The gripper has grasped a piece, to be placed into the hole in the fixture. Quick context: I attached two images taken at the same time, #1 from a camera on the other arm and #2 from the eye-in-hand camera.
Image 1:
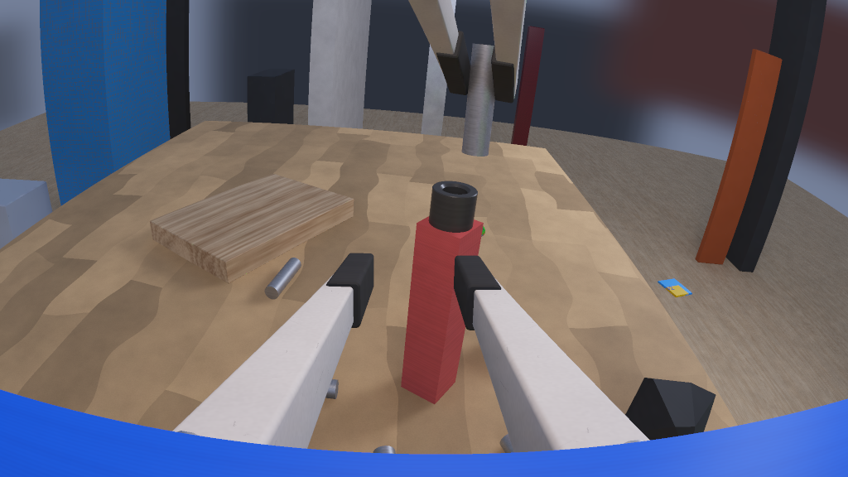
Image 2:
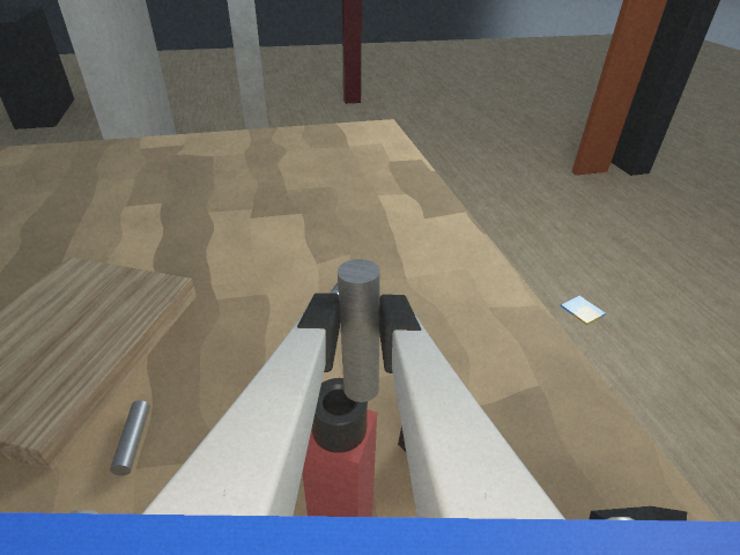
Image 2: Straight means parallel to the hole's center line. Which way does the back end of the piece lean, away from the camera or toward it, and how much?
Away from the camera, 3 degrees.
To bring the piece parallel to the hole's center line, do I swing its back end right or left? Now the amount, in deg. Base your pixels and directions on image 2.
1 deg right
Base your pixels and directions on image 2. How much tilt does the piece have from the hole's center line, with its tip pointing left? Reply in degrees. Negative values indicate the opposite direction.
-1
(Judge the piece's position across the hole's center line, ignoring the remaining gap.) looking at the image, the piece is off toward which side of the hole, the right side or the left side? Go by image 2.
the right side
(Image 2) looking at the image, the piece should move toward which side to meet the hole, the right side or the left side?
the left side
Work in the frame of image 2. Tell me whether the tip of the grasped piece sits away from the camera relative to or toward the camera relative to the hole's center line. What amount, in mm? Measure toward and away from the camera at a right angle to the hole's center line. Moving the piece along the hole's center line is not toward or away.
13.7 mm toward
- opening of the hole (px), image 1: [455, 188]
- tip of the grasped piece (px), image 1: [475, 153]
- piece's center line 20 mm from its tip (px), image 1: [479, 109]
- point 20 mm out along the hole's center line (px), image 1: [460, 150]
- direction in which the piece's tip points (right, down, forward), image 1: [-0.08, 0.91, 0.40]
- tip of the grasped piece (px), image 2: [361, 388]
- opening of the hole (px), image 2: [338, 399]
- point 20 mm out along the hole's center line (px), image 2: [337, 365]
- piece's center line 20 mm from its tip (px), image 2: [360, 345]
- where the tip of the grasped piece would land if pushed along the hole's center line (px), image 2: [361, 429]
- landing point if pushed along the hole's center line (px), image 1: [468, 201]
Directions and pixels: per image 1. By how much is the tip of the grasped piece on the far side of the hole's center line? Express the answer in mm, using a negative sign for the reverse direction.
-14.5
